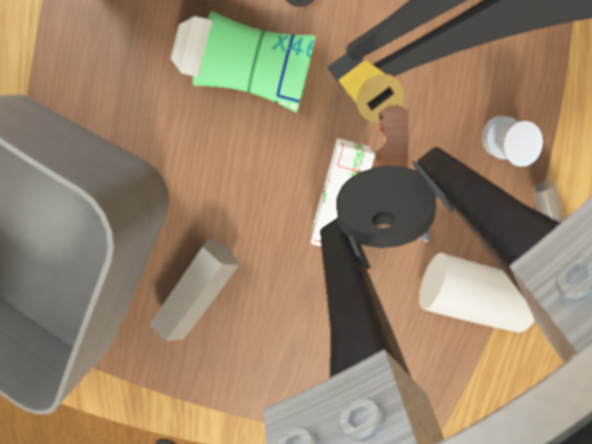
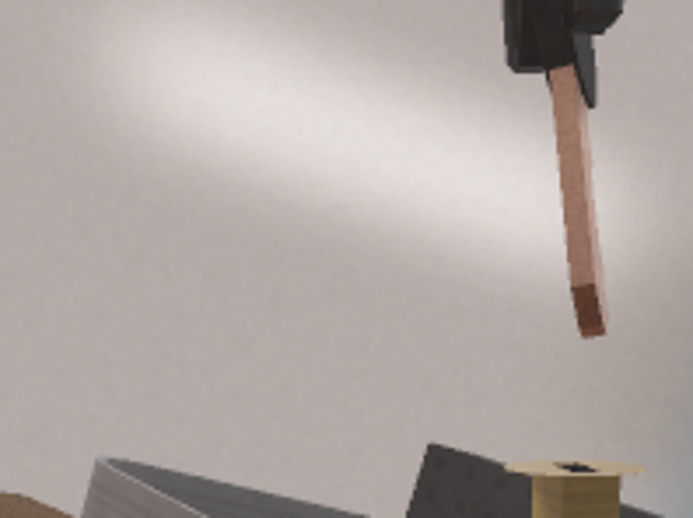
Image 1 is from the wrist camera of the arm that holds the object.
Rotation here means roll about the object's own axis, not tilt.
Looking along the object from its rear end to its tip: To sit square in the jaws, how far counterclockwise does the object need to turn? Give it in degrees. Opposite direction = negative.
26

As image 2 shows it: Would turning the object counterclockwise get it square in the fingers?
no

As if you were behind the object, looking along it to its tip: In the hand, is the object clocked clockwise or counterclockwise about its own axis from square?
clockwise

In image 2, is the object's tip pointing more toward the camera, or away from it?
toward

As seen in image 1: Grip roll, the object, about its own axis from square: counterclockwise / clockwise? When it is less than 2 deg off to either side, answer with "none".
clockwise
